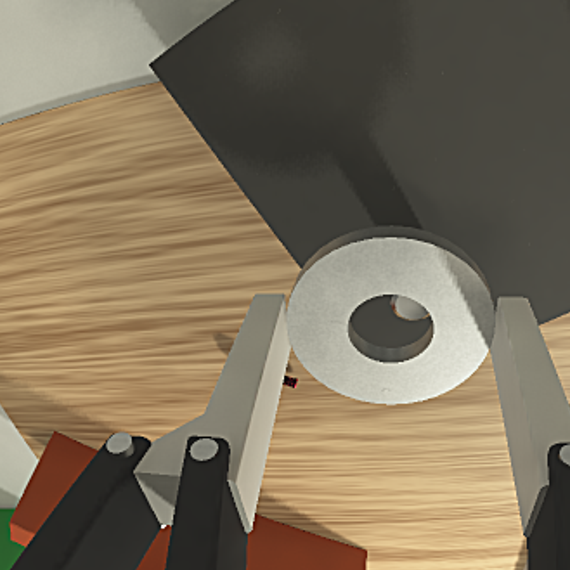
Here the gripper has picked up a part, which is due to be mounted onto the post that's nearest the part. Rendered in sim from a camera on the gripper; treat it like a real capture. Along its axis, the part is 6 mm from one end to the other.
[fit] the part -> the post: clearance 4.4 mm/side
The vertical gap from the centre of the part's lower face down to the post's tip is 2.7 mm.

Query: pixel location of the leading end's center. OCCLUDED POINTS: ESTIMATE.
x=390, y=315
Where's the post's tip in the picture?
x=413, y=305
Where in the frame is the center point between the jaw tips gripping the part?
x=390, y=323
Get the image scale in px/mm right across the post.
4.3
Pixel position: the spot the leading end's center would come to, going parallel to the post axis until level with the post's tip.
x=391, y=308
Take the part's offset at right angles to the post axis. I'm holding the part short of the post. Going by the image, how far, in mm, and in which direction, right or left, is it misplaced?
5.3 mm, left
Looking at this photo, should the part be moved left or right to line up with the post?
It should be moved right.
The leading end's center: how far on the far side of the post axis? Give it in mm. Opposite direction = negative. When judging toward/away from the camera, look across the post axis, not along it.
1.0
